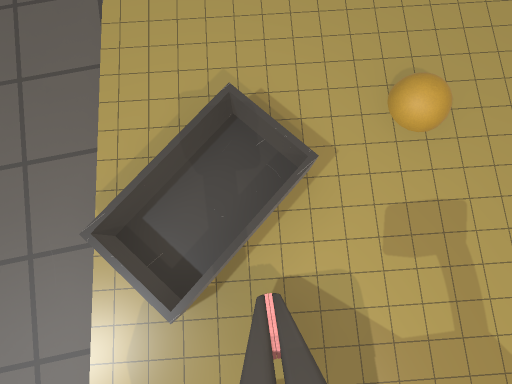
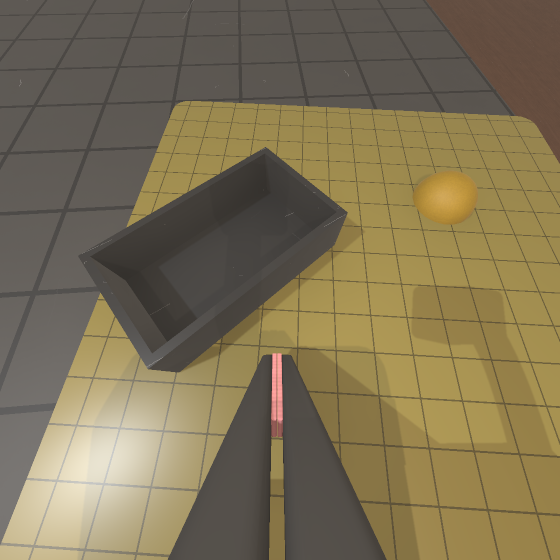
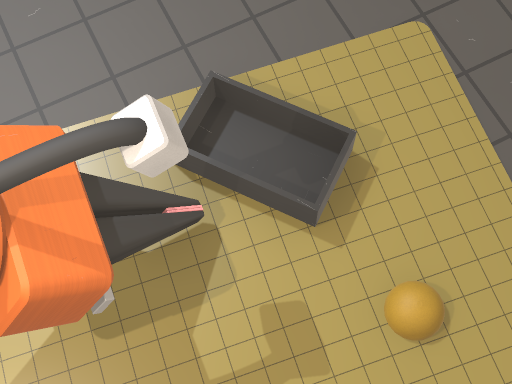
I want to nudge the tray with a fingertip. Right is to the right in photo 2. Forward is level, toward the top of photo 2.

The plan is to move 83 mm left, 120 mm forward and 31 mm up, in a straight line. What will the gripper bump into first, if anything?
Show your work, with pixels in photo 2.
Path of the gripper's tip: [277, 361] to [118, 111]
Height above the table: 16 mm to 48 mm
After 25 mm, a finger hits the tray at [231, 306].
Answer: The tray
